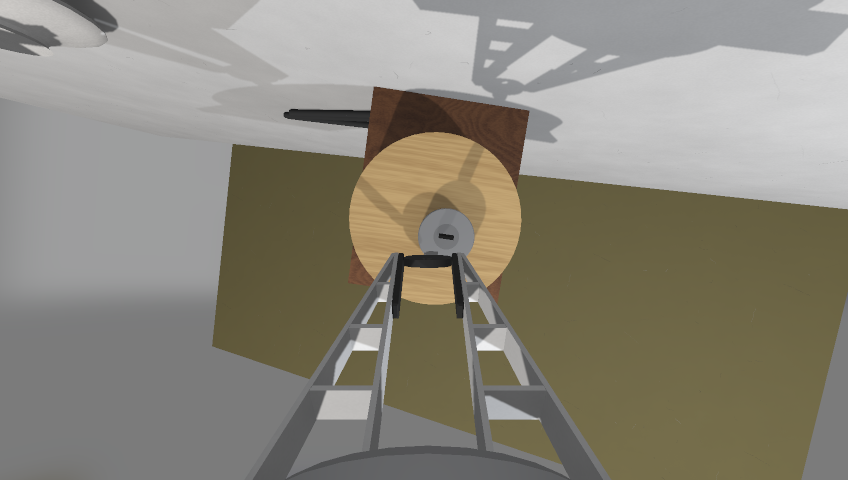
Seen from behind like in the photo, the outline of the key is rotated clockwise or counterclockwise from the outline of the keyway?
counterclockwise
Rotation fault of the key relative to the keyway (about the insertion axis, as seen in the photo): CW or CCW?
CCW
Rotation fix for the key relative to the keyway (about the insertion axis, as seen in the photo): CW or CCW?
CW
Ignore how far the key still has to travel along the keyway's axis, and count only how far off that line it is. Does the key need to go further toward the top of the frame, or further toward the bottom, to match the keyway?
Further toward the top
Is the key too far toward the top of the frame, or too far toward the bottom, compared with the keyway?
Too far toward the bottom
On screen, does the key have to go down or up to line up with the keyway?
Up
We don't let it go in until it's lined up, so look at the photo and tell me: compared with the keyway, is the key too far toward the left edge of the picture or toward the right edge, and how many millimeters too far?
Toward the left edge, 8.1 mm
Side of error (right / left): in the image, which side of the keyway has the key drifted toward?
Left
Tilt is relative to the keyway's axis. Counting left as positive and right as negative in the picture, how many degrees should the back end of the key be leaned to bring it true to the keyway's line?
-3°
